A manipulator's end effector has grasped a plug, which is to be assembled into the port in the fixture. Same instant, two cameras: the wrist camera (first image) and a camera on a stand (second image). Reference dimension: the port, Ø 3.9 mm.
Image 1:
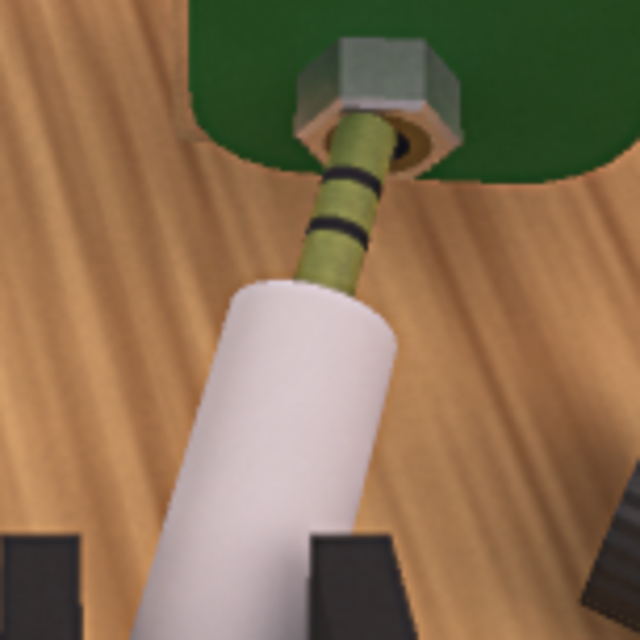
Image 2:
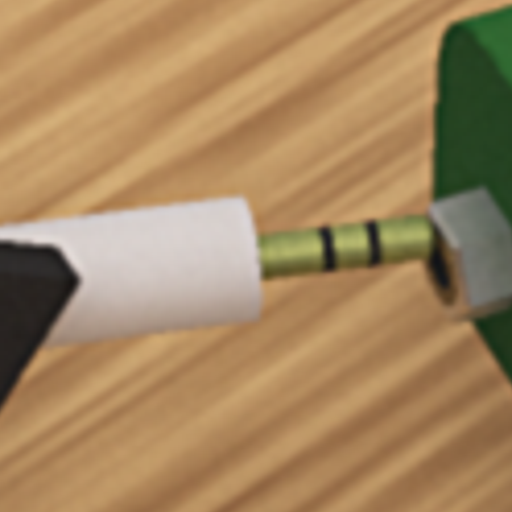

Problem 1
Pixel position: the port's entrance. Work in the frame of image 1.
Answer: [378, 144]
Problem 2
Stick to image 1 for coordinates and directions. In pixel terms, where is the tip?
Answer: [368, 125]
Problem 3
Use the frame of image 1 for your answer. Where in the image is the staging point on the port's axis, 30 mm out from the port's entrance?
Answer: [376, 638]
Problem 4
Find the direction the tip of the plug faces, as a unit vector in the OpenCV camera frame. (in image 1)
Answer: [0.31, -0.75, 0.58]
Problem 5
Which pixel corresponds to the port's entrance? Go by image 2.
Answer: [439, 266]
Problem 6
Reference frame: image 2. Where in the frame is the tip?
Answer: [431, 236]
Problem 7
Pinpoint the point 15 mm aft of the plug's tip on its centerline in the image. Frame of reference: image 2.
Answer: [235, 260]
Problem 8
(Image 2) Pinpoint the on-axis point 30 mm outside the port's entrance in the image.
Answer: [70, 382]
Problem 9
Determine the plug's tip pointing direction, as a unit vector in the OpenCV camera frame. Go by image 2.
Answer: [0.98, -0.14, 0.16]
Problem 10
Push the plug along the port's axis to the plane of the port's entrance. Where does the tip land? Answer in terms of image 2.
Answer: [436, 234]
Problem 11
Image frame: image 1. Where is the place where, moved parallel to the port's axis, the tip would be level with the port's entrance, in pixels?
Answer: [368, 119]
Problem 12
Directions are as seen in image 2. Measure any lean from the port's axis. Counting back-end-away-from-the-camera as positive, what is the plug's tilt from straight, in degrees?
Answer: 7.2 degrees
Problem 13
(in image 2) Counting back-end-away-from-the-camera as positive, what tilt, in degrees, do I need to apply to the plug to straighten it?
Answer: -7.2 degrees
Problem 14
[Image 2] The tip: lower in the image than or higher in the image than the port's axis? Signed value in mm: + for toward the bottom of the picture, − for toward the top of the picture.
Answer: -2.3
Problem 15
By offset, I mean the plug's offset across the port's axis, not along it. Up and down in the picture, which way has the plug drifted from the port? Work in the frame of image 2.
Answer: Up
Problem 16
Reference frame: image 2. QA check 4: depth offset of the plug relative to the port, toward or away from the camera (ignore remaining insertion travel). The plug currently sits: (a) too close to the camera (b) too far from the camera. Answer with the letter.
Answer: a
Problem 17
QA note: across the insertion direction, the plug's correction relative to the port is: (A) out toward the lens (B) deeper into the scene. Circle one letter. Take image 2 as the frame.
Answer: B
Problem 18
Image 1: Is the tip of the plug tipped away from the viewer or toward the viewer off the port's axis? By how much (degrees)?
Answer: away, 2.0 deg
